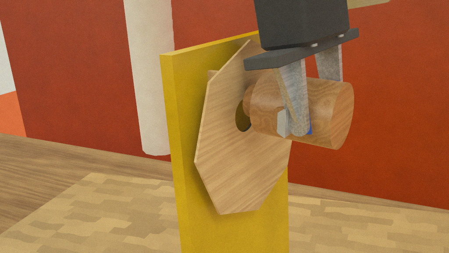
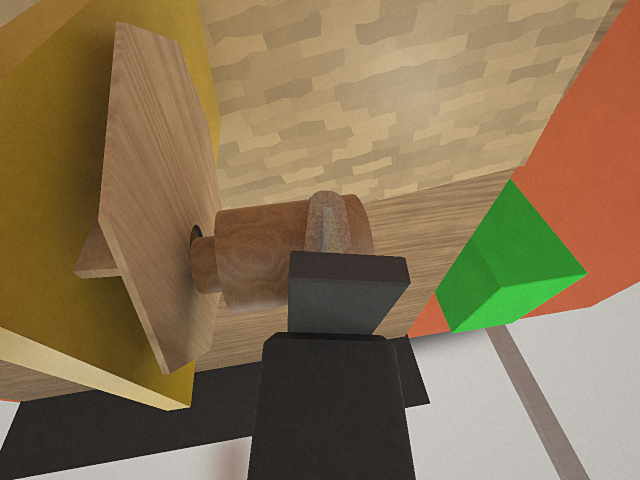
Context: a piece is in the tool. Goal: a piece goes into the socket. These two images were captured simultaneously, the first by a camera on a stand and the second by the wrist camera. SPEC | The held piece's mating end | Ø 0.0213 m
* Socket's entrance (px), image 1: (245, 114)
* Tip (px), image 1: (250, 100)
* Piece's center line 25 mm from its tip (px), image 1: (286, 106)
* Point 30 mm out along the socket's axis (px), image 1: (285, 121)
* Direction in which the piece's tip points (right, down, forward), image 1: [-0.84, -0.18, 0.52]
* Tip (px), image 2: (199, 266)
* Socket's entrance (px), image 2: (198, 252)
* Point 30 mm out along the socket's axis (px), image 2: (274, 247)
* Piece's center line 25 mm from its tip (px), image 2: (267, 256)
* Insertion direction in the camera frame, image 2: [-0.98, 0.06, -0.17]
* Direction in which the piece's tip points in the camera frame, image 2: [-0.98, 0.15, -0.15]
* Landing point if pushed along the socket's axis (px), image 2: (193, 266)
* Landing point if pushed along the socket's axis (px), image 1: (247, 99)
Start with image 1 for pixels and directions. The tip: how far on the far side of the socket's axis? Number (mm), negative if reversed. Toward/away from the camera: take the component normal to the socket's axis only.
0
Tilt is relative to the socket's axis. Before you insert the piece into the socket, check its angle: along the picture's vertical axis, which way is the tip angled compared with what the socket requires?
Up
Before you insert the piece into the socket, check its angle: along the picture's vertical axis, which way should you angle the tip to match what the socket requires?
Down
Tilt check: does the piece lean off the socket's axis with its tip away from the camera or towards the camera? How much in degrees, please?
4.7° towards
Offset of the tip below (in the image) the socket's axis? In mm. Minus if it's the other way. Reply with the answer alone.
-10
